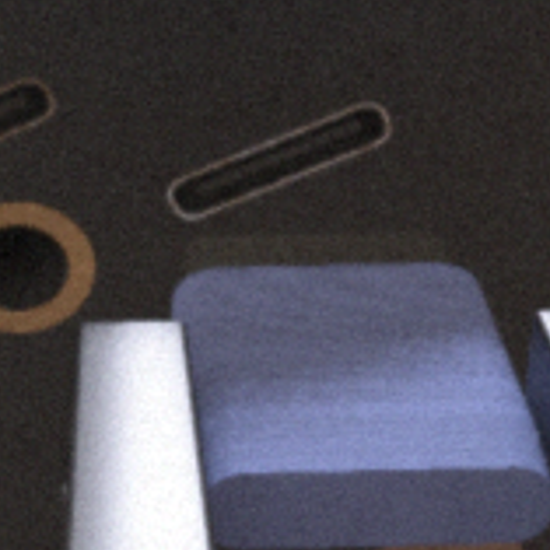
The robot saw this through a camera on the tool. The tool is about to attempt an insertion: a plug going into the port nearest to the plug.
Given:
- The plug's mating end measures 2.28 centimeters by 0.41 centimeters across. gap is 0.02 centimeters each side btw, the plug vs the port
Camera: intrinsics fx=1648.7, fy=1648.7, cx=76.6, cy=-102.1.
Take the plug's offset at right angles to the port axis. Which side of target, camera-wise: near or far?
Near.
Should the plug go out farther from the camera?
Yes
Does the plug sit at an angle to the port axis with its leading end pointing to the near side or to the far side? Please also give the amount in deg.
0.1° to the near side
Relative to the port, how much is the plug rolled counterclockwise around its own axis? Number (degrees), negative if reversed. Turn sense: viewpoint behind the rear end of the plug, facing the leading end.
-24.1
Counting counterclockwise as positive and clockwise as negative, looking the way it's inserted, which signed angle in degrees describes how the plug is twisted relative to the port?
-24.1°
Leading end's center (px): (313, 252)
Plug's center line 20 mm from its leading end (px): (350, 397)
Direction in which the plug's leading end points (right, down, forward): [-0.01, -0.37, 0.93]
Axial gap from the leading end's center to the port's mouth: 2.07 cm
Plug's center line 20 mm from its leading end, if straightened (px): (352, 396)
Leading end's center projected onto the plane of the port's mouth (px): (282, 136)
